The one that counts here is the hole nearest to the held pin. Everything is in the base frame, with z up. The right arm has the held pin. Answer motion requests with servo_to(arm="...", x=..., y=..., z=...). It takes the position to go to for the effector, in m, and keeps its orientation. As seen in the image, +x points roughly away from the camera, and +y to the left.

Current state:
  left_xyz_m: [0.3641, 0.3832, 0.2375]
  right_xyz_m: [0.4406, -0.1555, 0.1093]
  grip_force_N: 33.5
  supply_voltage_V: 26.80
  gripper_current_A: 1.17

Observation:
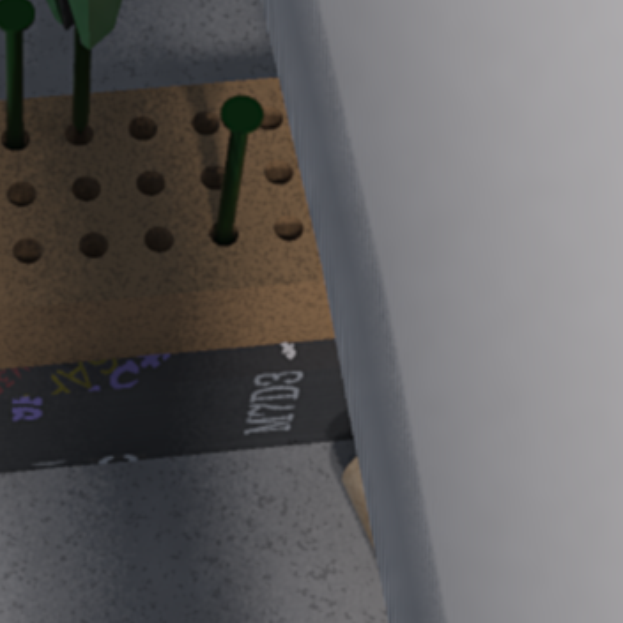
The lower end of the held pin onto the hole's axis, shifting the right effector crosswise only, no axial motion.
servo_to(arm="right", x=0.4407, y=-0.1553, z=0.1093)

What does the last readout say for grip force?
33.5 N

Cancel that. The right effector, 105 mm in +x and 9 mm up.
servo_to(arm="right", x=0.5456, y=-0.1555, z=0.1183)
